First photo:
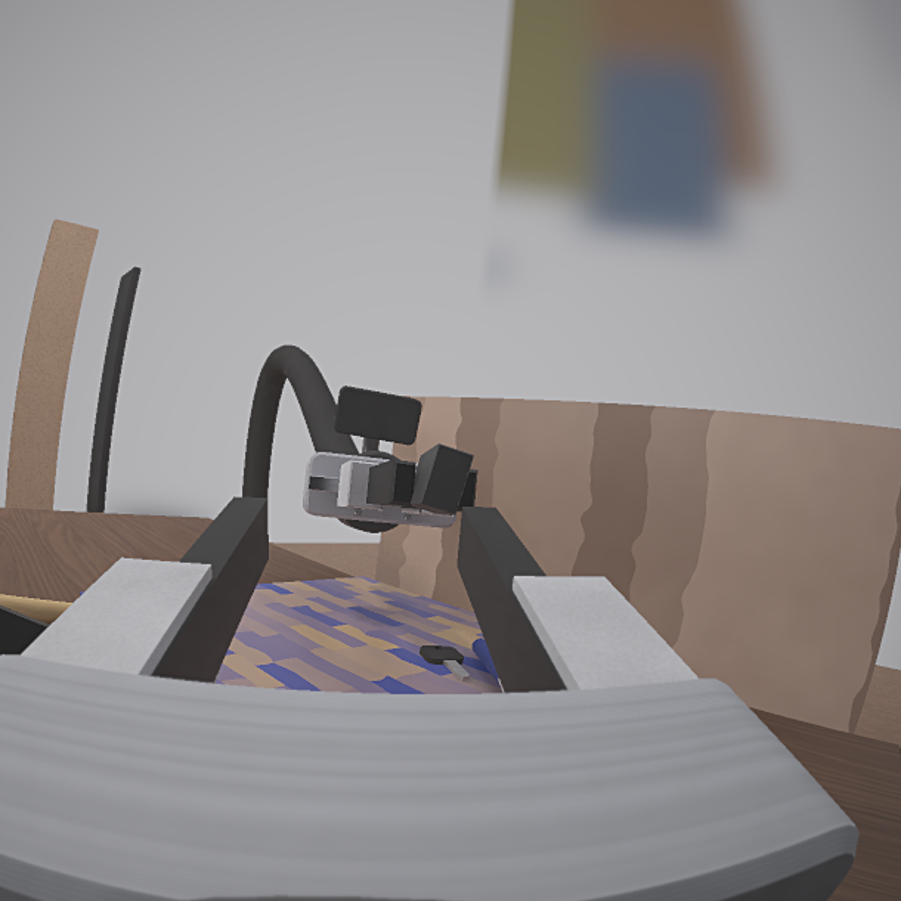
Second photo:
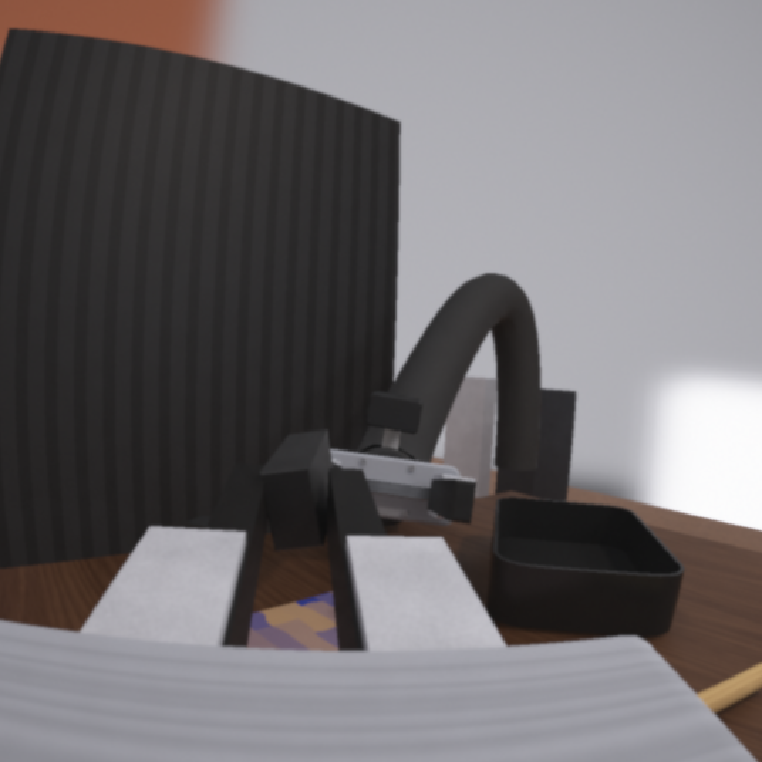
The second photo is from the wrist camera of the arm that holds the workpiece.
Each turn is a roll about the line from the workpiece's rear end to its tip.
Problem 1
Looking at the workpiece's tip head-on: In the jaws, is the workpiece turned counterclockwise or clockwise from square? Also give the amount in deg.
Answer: Clockwise, 12°
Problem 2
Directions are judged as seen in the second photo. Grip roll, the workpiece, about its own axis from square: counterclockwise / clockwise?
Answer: Counterclockwise
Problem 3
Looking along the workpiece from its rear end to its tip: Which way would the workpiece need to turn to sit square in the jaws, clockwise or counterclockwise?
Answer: Clockwise
